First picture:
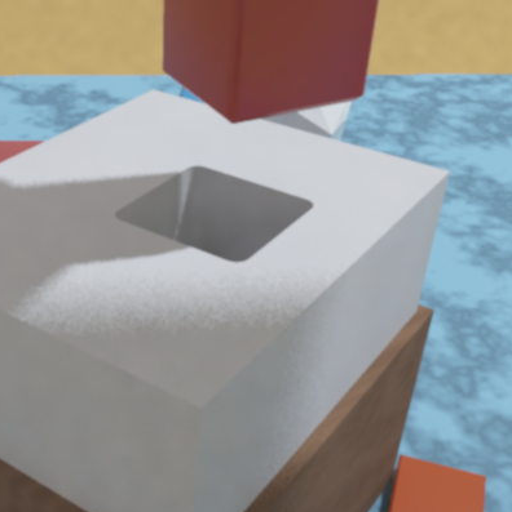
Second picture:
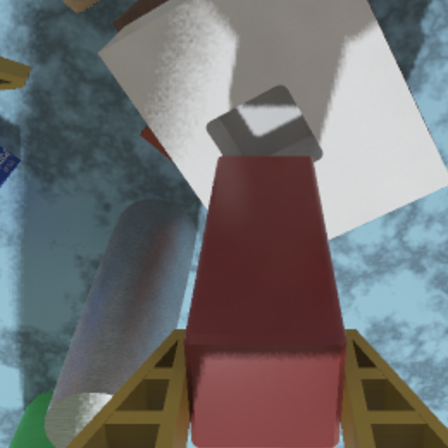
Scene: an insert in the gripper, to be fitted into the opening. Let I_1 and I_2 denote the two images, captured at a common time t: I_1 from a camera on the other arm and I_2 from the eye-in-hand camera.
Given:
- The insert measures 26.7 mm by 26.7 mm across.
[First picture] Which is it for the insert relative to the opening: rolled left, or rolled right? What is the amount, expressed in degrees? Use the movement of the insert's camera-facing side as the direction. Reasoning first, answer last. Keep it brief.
Across its tip, its midline runs from (197, 98) to (317, 76)
Matched to the opening, that would run from (222, 108) to (292, 67)
So it's rolled about 29° left
=> 29° left
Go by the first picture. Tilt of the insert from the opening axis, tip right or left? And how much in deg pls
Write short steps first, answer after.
Tip at (259, 87)
10 mm back along its center line: (264, 30)
If it were straight, that would be at (264, 30)
The difference has a component of 0.5 px left
At about 5.91 px/mm, that's 0.5 / 5.91 = 0.1 mm
Its rear end leans asin(0.1 / 10) = 1° that way, so its tip points right
=> 1° right
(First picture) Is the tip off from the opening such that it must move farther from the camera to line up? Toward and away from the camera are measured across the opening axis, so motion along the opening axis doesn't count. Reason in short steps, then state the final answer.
The first picture: tip at (259, 87), opening at (215, 209)
The second picture: tip at (265, 196), opening at (265, 141)
Let g be the gap along the axis, d the offset away from the first picture's camera, and s the offset to the right in the first picture
s ≈ 6.2 mm
In the first picture it looks 22.0 mm out along the axis: 0.88 g + 0.47 d - 0.01 s = 22.0
In the second picture it looks -0.3 mm across the axis (right is positive): 0.85 d - 0.53 s = -0.3
Solving: g = 23.2 mm, d = 3.5 mm
=> no
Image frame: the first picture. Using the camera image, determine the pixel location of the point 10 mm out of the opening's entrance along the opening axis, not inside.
(218, 161)
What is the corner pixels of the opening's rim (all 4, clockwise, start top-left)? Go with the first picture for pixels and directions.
(108, 215), (194, 163), (318, 203), (240, 265)
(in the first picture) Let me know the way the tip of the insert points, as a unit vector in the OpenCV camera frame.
[0.01, 0.81, 0.58]
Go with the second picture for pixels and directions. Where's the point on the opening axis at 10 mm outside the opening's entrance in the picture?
(265, 154)
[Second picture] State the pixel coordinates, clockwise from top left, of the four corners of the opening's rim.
(202, 125), (283, 81), (326, 156), (248, 195)
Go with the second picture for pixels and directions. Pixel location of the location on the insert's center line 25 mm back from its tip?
(265, 246)
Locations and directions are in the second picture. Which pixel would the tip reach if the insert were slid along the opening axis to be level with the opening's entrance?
(264, 161)
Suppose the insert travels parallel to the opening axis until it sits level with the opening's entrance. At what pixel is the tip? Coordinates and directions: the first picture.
(248, 202)
